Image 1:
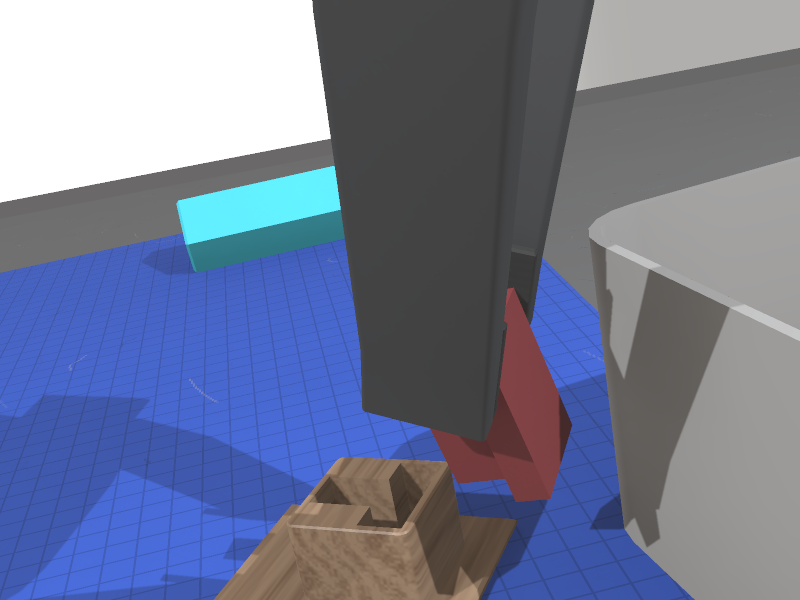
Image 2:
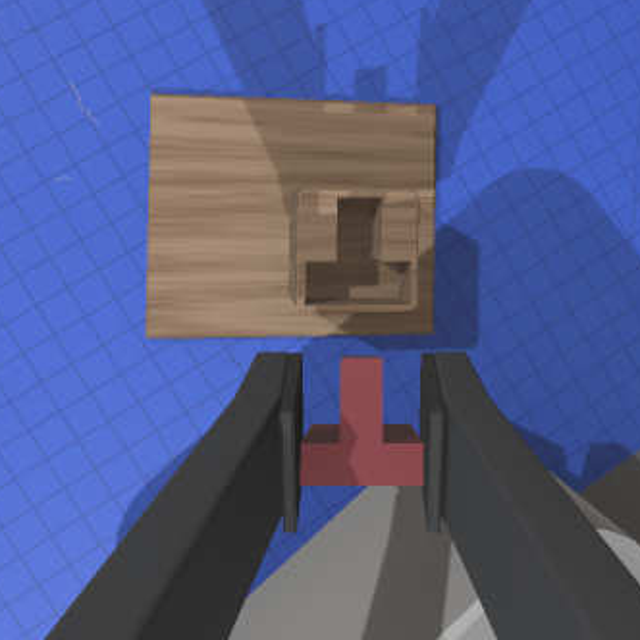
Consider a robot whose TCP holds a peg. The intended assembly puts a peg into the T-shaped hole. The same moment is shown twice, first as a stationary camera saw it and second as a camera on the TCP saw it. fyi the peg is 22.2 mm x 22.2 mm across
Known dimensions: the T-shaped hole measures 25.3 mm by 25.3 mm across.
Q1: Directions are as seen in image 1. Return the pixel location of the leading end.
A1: x=511, y=465
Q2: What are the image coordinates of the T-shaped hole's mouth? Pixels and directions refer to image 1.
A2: x=370, y=492
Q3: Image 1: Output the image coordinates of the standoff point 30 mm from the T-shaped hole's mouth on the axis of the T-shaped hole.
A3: x=343, y=370
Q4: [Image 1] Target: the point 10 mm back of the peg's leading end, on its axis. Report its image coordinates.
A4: x=493, y=428
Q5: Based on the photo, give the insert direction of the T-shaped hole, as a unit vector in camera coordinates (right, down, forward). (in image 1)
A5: [0.18, 0.92, 0.35]
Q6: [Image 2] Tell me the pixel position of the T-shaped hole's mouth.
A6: x=359, y=251
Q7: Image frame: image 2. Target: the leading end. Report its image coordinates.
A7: x=361, y=406
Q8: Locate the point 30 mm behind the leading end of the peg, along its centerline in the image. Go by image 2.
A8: x=361, y=419
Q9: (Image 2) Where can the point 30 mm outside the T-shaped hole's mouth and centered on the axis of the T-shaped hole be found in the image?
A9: x=386, y=261
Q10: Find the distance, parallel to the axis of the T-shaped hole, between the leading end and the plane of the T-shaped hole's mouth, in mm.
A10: 8.7 mm
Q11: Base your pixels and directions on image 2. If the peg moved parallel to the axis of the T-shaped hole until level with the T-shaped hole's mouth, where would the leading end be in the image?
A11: x=354, y=396
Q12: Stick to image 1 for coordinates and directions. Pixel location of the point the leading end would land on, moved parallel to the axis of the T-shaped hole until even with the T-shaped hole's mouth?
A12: x=517, y=502
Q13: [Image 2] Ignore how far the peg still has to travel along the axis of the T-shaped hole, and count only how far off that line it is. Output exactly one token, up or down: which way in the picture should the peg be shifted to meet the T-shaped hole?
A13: up
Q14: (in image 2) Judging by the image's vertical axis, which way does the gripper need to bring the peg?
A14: Up
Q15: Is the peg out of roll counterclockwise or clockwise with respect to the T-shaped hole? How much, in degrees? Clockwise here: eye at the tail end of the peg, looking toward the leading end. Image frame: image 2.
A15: 0°
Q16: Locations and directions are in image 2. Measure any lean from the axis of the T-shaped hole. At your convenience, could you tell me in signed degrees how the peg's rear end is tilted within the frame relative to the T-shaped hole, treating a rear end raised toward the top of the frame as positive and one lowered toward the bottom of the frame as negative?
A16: +10°
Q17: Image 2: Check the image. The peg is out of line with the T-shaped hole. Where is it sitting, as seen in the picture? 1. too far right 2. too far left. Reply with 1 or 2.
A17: 2
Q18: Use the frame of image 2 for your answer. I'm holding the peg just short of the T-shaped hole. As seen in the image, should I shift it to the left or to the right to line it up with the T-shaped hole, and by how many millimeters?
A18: To the right, 1.2 mm
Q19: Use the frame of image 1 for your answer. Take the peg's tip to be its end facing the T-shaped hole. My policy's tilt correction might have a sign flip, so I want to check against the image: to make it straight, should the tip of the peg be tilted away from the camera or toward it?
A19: The tip should be tilted toward the camera.
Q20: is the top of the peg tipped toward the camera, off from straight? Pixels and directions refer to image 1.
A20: yes
